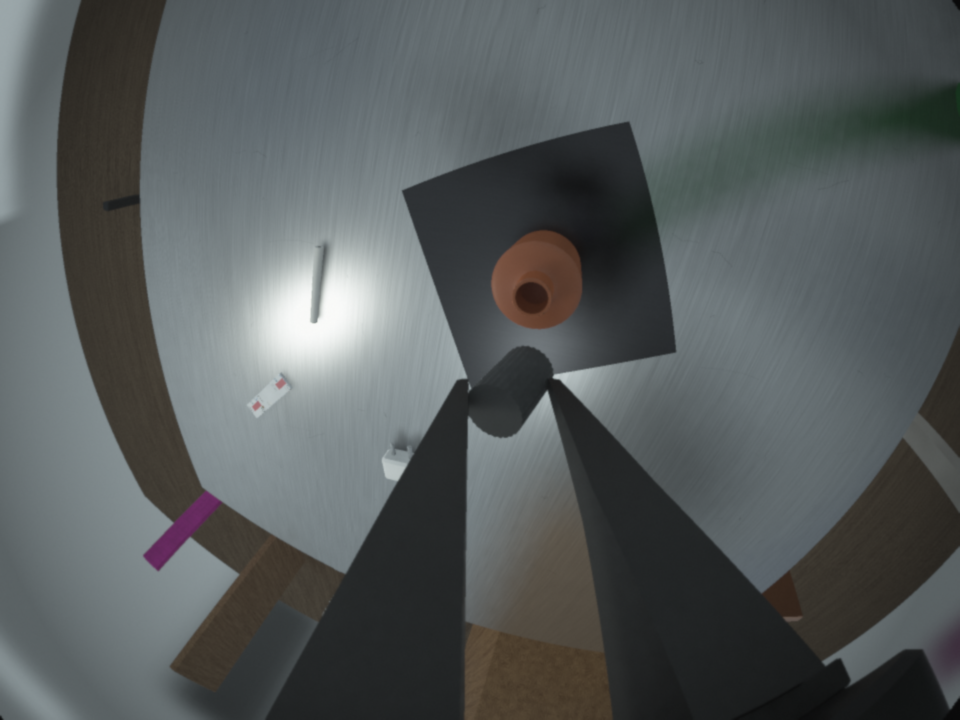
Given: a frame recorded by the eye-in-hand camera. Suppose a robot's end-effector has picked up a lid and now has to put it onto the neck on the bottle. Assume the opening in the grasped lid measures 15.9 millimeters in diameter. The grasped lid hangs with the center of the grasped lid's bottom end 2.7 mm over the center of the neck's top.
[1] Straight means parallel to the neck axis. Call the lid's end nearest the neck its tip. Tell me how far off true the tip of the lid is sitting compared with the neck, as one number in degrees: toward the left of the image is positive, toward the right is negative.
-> -14°
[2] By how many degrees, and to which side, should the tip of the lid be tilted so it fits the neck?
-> 14° to the left
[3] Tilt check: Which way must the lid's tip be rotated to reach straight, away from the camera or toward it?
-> The tip must be rotated 6° away from the camera.
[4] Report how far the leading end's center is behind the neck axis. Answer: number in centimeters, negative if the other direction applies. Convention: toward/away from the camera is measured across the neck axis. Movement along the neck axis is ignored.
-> +2.57
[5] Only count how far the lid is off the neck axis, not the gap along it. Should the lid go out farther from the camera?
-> No
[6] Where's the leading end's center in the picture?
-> (528, 370)
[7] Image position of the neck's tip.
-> (531, 298)
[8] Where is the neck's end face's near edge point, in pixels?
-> (537, 279)
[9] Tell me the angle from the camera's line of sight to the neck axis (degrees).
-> 18
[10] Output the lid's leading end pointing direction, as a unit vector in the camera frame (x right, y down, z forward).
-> [0.50, -0.42, 0.76]
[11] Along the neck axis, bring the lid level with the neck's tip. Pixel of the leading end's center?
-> (529, 366)
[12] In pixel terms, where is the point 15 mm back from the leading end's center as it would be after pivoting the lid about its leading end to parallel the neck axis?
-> (522, 390)
